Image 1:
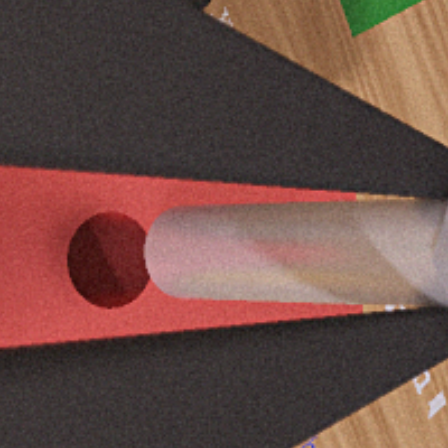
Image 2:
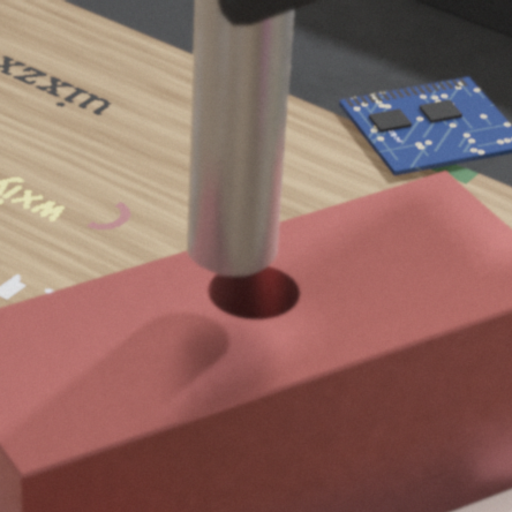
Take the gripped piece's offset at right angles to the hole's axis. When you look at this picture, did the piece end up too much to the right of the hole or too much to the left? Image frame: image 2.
left
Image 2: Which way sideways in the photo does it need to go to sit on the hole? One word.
right
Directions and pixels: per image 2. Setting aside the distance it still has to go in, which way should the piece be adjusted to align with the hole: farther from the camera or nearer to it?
Farther
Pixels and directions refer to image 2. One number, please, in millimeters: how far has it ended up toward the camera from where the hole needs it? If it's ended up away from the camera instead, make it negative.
+3.0 mm
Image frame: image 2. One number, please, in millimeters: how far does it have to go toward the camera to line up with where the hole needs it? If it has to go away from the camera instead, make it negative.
-3.0 mm
